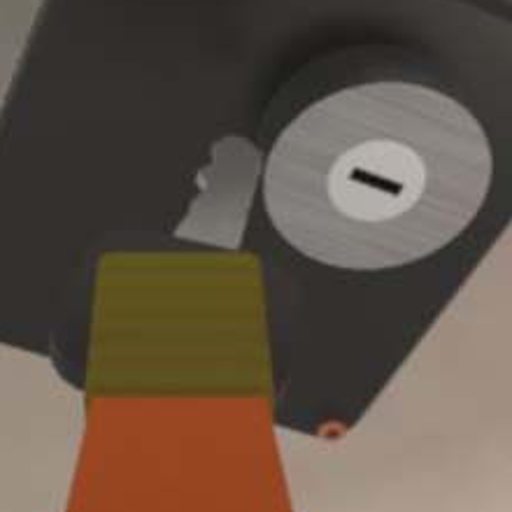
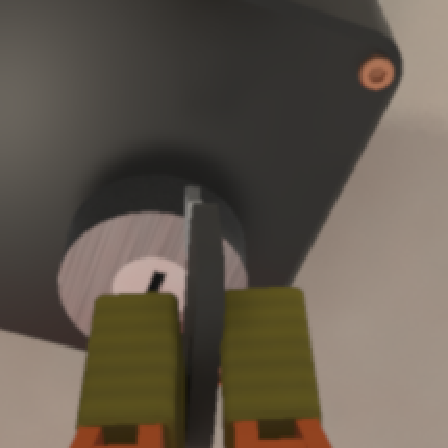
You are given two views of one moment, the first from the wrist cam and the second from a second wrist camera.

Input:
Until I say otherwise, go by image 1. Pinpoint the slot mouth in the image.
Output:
(376, 181)
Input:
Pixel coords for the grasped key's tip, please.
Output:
(236, 142)
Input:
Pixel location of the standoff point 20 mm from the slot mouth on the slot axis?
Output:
(403, 273)
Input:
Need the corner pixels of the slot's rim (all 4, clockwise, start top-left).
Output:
(354, 166), (405, 185), (397, 196), (347, 178)
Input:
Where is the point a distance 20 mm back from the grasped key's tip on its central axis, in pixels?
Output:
(209, 225)
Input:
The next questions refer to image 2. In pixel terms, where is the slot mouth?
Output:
(153, 289)
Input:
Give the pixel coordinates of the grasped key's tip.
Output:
(192, 196)
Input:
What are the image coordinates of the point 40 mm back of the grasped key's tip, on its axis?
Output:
(201, 334)
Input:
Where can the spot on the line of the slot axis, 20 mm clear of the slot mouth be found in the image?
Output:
(147, 377)
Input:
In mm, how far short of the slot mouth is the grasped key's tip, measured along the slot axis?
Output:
2.1 mm
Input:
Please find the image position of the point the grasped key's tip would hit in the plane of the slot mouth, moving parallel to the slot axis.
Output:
(192, 188)
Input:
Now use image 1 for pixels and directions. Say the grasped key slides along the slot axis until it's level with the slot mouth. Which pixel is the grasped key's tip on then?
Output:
(235, 134)
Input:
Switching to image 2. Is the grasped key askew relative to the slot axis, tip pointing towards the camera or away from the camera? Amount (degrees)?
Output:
Away, 12°
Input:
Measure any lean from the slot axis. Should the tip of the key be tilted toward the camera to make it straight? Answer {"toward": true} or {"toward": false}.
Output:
{"toward": true}
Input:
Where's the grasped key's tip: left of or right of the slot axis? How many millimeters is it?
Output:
Right, 5.6 mm
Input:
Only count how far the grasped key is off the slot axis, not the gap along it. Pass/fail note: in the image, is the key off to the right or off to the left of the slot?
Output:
Off to the right
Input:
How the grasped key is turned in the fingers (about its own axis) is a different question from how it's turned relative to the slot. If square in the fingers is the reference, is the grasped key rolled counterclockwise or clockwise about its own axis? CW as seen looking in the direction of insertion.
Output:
Clockwise
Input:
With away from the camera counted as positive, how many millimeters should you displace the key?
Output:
20.8 mm
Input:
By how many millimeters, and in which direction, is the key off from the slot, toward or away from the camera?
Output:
20.8 mm toward the camera
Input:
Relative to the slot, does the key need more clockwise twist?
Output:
Yes.
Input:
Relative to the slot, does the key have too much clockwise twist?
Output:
No.
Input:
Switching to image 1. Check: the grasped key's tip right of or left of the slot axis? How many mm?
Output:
Left, 17.8 mm
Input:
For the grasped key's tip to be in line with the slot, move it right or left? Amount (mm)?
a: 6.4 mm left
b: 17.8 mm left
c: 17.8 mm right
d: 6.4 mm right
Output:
c
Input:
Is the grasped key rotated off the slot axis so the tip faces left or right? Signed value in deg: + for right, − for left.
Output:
11
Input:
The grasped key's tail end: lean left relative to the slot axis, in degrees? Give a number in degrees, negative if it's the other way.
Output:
11
